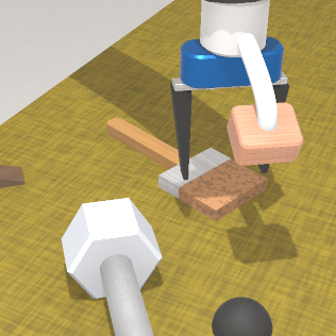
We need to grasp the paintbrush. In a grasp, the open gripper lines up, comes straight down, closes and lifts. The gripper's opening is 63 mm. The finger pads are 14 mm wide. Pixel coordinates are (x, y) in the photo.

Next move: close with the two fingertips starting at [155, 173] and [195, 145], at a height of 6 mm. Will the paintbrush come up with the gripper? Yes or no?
Yes
